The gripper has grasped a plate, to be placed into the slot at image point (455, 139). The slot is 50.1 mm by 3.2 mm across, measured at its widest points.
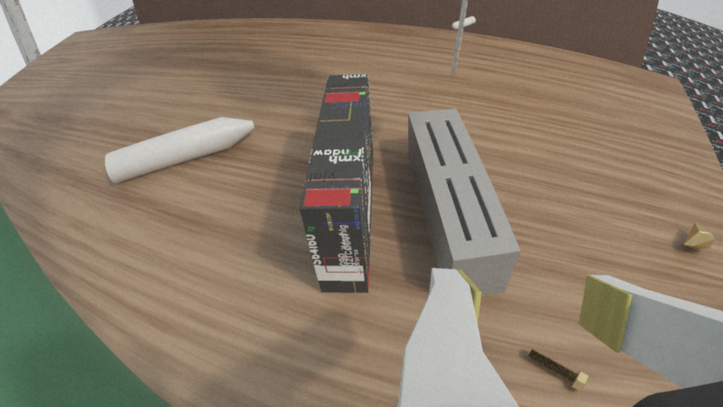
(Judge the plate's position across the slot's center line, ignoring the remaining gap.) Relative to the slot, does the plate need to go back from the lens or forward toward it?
Forward toward the lens, 11 mm.

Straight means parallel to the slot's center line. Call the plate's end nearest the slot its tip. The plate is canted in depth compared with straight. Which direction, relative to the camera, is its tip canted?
Toward the camera

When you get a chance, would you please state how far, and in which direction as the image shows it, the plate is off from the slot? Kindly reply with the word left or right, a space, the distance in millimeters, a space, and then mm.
left 4 mm

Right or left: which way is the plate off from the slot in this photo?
It's off to the left.

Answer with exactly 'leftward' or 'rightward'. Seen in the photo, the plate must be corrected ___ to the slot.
rightward

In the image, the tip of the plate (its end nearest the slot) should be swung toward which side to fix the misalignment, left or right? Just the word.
right

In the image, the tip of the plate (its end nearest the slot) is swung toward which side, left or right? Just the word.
left

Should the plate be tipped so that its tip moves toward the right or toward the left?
Its tip should move toward the right.

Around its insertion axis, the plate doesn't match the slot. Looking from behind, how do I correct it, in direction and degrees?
Counter-clockwise by 21°

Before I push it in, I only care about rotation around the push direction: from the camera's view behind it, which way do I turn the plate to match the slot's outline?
Counterclockwise
